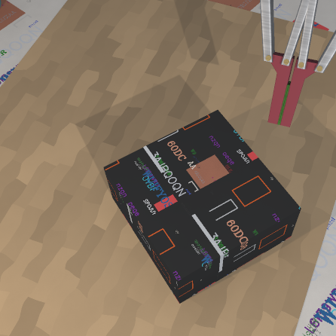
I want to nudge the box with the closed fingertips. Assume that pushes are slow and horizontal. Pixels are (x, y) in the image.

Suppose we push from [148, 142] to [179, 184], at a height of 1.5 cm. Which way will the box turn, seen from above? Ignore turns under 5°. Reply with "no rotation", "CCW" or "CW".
no rotation
